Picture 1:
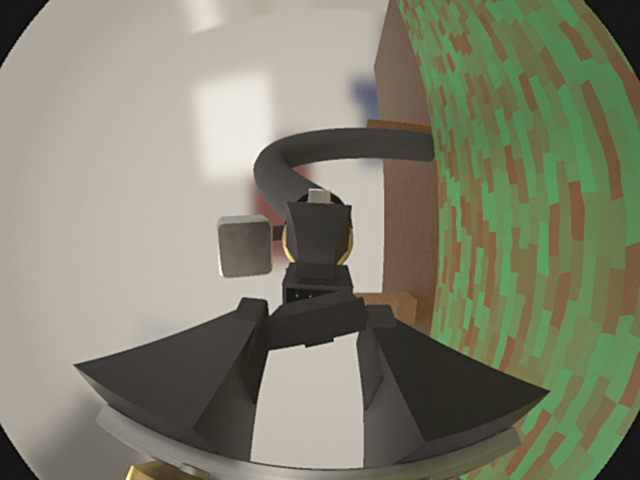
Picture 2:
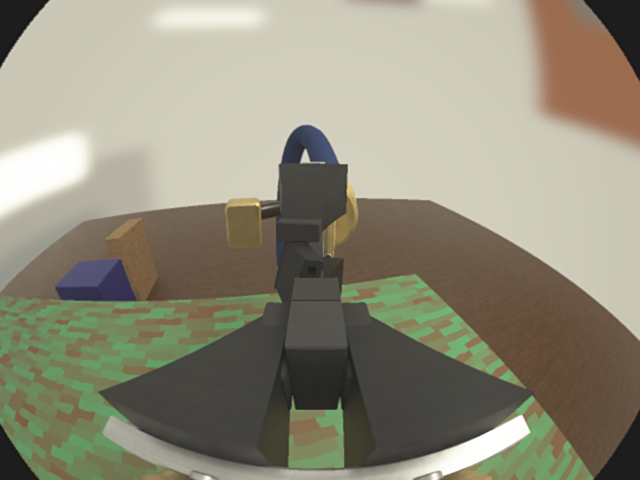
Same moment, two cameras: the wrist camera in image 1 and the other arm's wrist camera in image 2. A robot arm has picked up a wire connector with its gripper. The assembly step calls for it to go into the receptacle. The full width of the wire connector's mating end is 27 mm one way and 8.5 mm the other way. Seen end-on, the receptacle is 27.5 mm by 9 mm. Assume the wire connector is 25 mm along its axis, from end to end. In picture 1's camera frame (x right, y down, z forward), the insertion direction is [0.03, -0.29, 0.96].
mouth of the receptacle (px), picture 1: (317, 298)
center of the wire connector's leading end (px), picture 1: (316, 308)
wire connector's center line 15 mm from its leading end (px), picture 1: (315, 317)
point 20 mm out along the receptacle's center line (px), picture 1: (315, 326)
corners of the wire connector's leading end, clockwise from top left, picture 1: (278, 304), (348, 288), (353, 309), (284, 325)
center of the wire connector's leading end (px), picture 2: (305, 291)
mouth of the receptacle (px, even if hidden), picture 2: (316, 316)
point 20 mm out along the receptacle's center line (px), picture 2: (316, 283)
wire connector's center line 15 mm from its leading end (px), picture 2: (294, 272)
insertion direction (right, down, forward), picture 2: [0.00, 0.41, -0.91]
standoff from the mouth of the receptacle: 14.2 mm
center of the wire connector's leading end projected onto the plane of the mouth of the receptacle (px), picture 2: (303, 316)
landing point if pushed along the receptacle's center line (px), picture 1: (317, 290)
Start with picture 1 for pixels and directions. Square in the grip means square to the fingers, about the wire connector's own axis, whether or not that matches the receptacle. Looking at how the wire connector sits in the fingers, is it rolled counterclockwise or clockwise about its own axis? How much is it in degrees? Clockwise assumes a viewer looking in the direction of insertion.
17° counterclockwise
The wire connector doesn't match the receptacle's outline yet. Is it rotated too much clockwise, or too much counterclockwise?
It's rotated too much counterclockwise.
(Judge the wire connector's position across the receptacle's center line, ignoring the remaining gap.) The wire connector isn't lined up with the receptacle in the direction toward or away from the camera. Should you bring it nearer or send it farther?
Farther
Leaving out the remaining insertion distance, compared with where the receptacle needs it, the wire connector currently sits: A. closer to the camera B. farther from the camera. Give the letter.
A
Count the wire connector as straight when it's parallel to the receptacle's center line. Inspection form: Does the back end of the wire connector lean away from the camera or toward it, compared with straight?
The back end leans 21° toward the camera.
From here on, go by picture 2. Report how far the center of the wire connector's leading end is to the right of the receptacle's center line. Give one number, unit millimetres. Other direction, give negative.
-4.1
